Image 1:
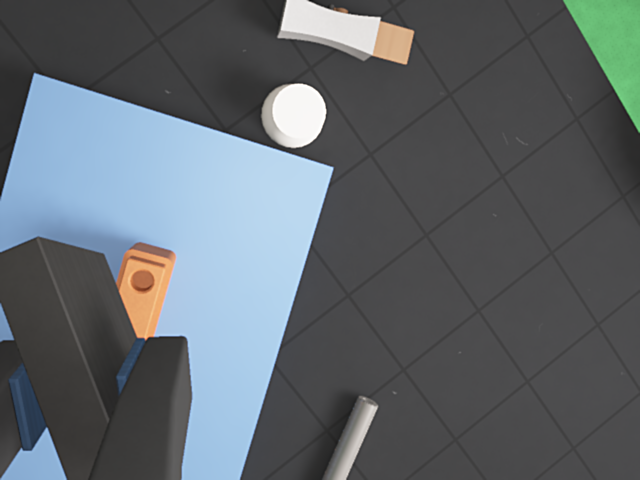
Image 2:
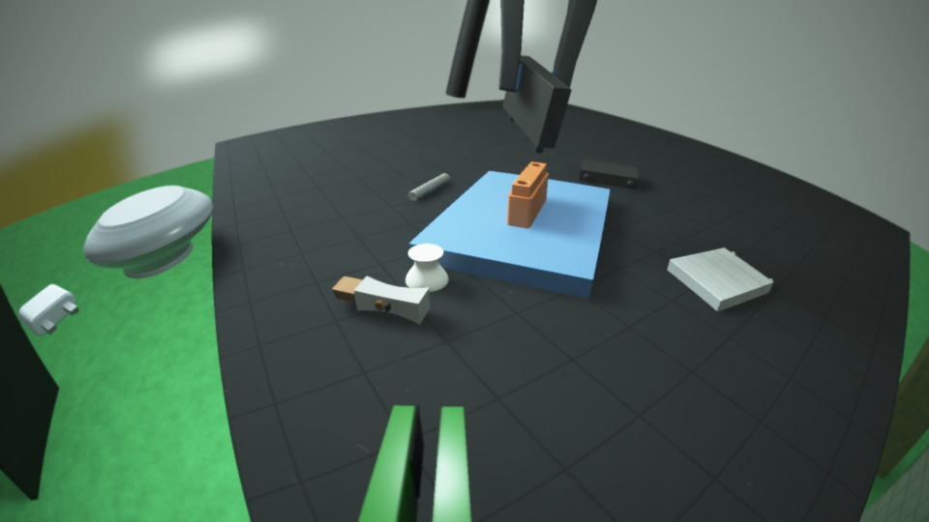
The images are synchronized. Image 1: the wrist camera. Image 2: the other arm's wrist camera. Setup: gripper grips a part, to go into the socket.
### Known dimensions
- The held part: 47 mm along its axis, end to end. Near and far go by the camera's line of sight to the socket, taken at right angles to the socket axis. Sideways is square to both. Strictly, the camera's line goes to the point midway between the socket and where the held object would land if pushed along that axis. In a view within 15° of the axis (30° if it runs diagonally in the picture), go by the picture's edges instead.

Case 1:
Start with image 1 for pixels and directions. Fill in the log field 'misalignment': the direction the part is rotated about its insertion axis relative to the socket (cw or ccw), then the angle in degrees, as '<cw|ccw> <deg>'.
ccw 39
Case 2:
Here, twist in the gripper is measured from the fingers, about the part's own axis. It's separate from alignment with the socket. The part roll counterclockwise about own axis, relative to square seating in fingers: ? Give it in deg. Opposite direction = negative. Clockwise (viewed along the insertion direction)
22
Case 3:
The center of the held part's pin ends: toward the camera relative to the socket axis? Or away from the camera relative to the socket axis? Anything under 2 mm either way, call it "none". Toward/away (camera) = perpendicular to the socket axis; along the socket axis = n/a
Toward
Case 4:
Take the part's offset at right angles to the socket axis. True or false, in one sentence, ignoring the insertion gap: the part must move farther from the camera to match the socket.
True, it must move farther from the camera.
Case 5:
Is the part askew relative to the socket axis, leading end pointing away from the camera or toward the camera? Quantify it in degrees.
8° away
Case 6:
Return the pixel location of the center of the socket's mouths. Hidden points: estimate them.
x=123, y=344
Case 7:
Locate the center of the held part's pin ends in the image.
x=130, y=359
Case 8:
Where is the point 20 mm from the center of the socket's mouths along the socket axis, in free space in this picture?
x=113, y=364
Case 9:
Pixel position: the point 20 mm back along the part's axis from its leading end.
x=106, y=366
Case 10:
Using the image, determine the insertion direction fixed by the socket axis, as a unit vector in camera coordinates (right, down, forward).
[-0.18, -0.11, 0.98]
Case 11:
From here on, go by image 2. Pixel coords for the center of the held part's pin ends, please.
x=524, y=134
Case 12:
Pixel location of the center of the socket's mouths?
x=530, y=173
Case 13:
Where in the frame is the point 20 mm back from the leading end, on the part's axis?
x=531, y=108
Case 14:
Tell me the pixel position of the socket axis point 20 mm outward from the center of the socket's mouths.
x=532, y=145
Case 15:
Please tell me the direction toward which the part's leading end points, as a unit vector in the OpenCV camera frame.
[-0.15, 0.71, 0.69]
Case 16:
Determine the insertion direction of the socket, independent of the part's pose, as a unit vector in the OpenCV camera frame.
[0.00, 0.86, 0.50]
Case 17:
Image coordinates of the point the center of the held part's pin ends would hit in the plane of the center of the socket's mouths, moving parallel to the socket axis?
x=522, y=174
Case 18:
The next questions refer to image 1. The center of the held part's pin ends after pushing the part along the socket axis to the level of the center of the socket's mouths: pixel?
x=142, y=332
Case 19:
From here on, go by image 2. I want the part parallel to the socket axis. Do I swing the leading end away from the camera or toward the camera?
Toward
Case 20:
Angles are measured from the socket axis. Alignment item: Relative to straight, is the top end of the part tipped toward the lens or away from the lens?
The top end is tipped 13° toward the lens.
